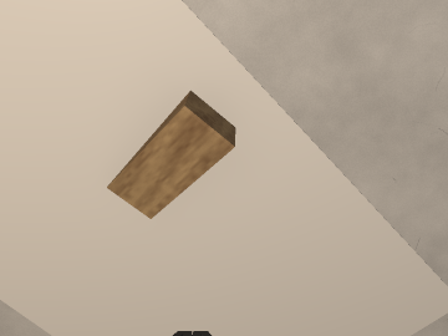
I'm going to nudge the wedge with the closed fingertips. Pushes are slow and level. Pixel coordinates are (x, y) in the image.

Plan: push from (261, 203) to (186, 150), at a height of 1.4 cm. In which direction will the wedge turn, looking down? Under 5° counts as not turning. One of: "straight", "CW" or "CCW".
CCW
